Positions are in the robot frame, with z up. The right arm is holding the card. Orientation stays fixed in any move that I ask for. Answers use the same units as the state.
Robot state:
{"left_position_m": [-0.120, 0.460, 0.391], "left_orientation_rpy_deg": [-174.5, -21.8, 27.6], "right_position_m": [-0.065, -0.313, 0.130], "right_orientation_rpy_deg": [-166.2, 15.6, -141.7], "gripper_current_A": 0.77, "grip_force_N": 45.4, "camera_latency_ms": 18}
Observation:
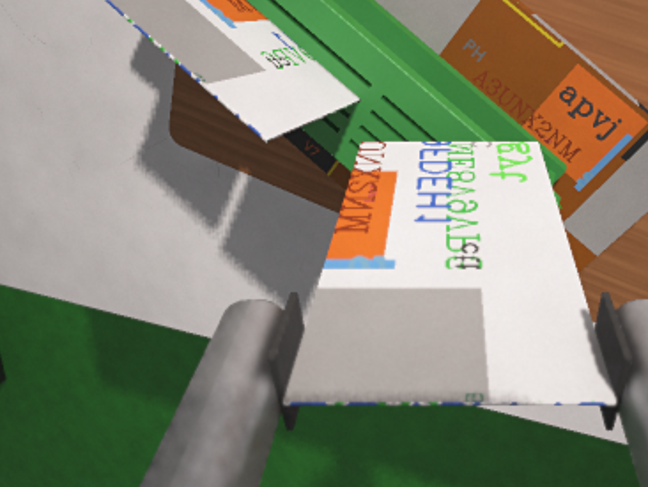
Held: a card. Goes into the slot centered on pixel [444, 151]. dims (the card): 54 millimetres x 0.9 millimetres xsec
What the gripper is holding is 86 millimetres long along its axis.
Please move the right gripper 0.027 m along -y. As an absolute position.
[-0.065, -0.340, 0.130]
